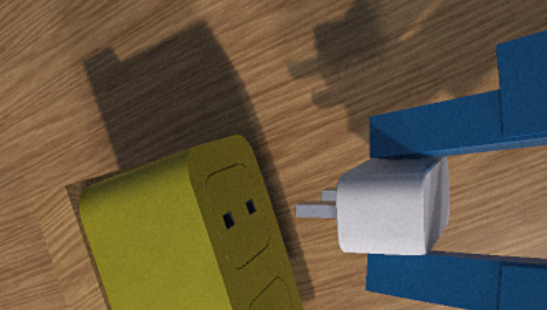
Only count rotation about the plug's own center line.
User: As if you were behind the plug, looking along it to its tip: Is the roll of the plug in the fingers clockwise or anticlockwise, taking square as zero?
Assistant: Anticlockwise
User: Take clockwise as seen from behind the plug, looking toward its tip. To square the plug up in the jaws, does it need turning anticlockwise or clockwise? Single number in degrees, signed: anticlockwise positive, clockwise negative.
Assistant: -14
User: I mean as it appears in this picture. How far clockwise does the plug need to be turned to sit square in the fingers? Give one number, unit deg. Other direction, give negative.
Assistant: 14
